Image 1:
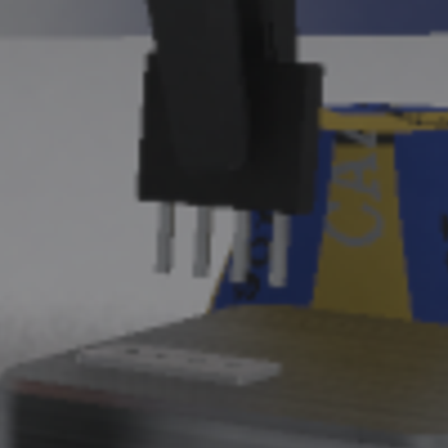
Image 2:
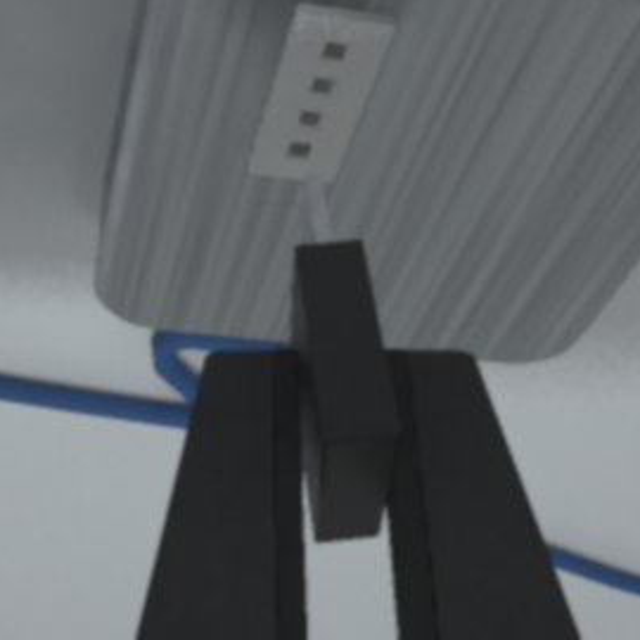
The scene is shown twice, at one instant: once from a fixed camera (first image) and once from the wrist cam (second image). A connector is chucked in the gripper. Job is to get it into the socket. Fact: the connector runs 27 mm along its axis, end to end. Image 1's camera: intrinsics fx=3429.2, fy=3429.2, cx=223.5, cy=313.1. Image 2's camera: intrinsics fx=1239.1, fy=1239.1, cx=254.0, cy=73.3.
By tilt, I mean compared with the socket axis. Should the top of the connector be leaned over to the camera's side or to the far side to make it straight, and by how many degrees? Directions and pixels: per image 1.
To the camera's side, 5 degrees.
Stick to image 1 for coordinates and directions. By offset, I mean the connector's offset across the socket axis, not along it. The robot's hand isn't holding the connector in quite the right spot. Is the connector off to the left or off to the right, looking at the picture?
It's off to the right.
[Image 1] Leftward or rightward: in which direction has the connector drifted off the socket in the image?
Rightward
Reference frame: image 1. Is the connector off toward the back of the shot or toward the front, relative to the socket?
Toward the front
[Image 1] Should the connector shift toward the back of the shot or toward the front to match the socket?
Toward the back
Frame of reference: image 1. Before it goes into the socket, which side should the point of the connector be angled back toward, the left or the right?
It should be angled back toward the right.
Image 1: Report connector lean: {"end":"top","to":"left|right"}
{"end":"top","to":"right"}
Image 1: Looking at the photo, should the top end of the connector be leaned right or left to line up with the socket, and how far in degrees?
Left, 4°
